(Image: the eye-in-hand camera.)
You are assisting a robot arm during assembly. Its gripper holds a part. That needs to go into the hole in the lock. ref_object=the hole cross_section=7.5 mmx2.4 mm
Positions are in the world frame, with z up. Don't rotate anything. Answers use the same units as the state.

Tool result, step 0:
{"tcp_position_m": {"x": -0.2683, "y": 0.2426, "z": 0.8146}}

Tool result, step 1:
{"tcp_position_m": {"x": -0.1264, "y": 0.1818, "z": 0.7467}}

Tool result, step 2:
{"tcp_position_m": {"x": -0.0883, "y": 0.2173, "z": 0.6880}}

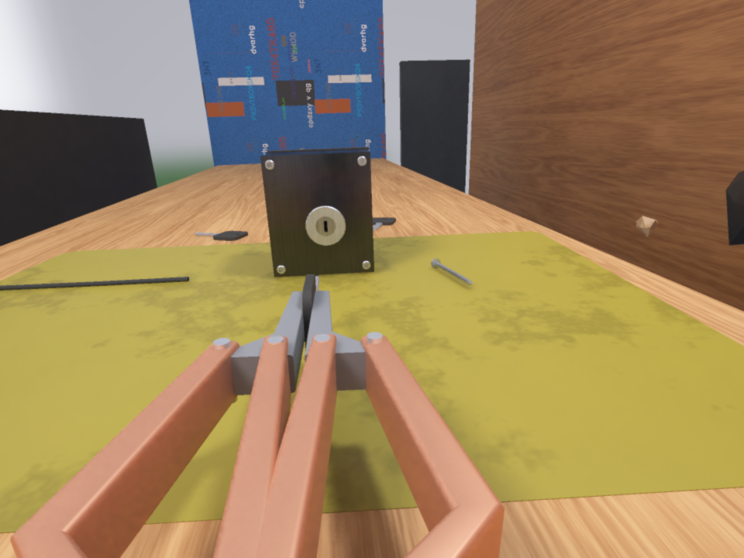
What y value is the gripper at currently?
0.2173

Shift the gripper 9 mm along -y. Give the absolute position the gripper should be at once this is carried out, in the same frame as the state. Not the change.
{"x": -0.0883, "y": 0.2083, "z": 0.6880}
